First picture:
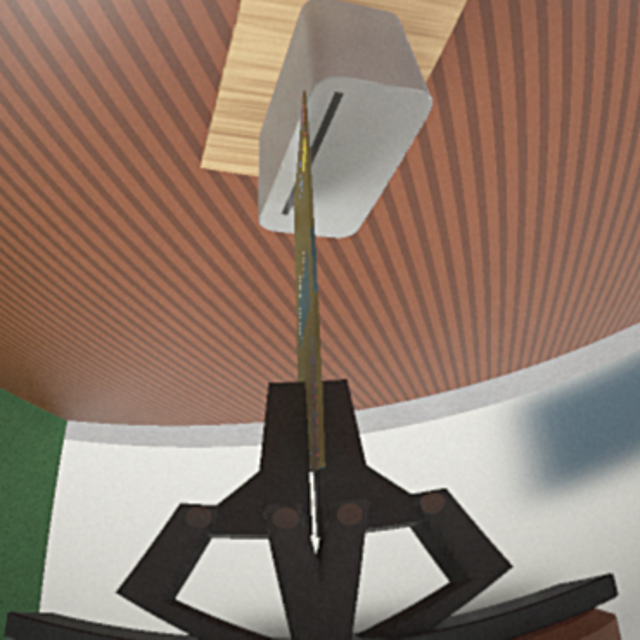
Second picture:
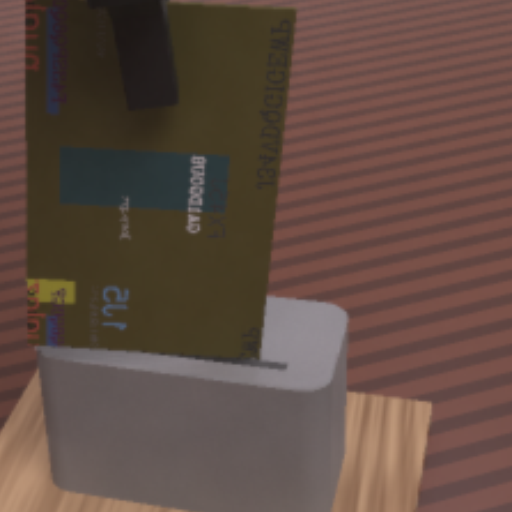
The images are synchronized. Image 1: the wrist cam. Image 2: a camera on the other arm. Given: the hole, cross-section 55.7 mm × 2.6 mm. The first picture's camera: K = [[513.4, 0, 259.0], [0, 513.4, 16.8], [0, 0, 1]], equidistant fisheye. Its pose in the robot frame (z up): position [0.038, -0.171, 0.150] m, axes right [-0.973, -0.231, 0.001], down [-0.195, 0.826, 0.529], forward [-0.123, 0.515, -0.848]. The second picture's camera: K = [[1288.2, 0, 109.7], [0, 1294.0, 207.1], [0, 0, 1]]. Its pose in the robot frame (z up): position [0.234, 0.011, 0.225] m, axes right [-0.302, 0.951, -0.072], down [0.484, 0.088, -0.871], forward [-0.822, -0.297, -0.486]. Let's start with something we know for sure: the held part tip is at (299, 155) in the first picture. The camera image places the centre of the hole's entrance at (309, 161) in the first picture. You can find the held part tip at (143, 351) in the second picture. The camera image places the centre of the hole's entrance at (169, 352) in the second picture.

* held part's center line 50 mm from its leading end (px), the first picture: (305, 322)
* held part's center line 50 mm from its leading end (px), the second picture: (152, 161)
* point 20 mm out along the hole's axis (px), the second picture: (165, 280)
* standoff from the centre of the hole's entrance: 2.8 mm
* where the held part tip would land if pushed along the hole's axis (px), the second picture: (144, 361)
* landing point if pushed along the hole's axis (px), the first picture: (298, 148)
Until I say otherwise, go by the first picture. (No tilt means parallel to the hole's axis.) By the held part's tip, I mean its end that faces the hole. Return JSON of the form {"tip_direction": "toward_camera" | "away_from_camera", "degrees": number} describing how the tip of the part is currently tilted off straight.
{"tip_direction": "toward_camera", "degrees": 6}
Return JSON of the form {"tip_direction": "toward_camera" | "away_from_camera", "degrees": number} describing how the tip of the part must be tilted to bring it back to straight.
{"tip_direction": "away_from_camera", "degrees": 6}
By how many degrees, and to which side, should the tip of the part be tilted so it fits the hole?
2° to the left
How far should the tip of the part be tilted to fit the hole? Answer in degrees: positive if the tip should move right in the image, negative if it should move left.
-2°
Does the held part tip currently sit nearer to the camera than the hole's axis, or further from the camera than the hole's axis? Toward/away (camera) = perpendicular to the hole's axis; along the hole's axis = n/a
nearer
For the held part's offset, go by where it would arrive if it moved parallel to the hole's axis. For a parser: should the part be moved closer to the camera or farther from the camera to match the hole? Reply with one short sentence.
It should be moved farther from the camera.
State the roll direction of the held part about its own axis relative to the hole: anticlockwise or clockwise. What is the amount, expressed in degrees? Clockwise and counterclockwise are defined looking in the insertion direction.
anticlockwise, 14°
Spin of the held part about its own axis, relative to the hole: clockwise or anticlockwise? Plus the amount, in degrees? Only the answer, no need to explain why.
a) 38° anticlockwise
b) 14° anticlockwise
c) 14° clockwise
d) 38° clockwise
b
